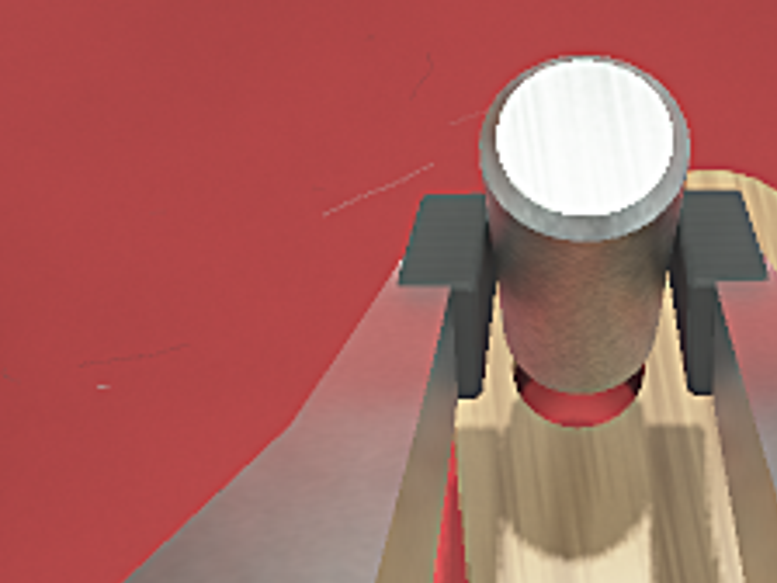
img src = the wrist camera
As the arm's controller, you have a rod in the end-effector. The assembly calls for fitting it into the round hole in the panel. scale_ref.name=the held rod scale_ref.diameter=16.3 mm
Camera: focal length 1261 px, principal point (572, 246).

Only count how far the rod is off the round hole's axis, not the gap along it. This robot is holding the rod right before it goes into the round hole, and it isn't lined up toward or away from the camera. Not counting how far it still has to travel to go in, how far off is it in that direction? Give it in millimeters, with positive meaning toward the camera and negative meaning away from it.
+6.3 mm
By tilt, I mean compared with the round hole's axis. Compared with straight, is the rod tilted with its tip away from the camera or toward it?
It's tilted with its tip away from the camera.
